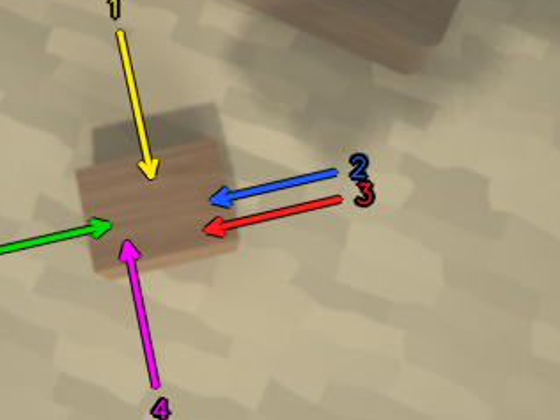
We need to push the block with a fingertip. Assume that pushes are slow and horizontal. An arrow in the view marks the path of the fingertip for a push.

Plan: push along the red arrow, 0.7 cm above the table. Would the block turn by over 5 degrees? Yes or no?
Yes
